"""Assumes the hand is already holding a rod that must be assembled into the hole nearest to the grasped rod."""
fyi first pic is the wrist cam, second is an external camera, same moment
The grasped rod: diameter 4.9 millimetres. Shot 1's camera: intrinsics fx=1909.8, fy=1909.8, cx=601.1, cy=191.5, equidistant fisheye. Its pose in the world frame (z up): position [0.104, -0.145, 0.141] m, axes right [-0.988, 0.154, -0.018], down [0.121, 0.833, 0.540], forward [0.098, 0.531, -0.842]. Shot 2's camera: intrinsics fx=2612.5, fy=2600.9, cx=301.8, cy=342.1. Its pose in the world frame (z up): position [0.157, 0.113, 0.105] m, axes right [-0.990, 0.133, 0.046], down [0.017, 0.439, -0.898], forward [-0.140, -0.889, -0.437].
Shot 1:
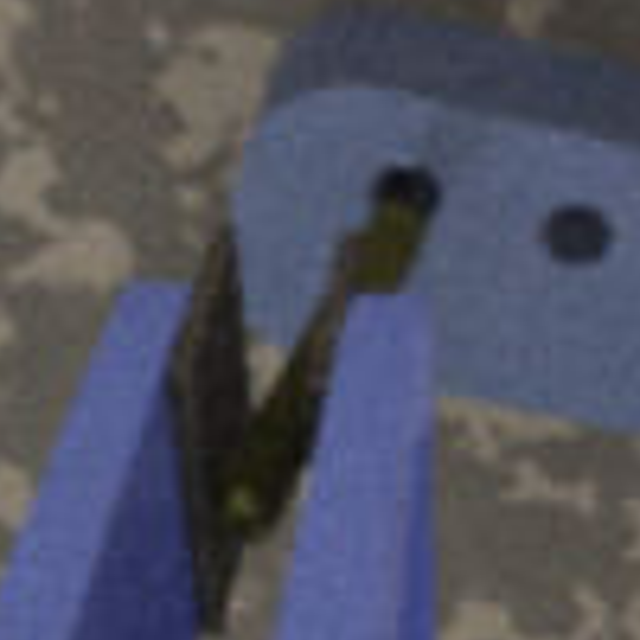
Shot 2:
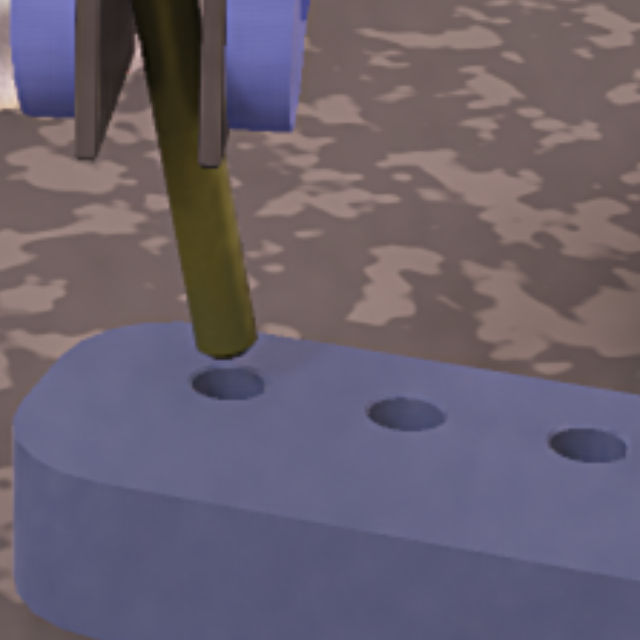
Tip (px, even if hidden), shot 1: [401, 222]
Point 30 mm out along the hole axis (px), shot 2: [243, 14]
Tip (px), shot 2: [228, 351]
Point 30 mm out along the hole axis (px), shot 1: [362, 439]
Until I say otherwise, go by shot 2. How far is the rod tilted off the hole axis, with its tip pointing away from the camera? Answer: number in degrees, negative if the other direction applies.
-1
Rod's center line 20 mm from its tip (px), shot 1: [318, 372]
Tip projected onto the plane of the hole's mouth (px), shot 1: [405, 202]
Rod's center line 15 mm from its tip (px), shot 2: [196, 171]
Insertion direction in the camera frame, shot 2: [-0.05, 0.90, 0.44]
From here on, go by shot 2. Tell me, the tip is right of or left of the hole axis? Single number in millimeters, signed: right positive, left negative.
-0.1
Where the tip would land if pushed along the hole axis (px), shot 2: [227, 383]
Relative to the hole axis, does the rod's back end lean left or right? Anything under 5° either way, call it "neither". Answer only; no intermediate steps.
Left
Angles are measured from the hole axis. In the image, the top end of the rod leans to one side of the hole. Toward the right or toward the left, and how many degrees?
Toward the left, 11°
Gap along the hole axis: 2.8 mm
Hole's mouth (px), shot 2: [229, 381]
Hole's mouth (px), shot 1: [406, 198]
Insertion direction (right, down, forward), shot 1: [0.02, -0.54, 0.84]
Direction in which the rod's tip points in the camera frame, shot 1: [0.21, -0.52, 0.83]
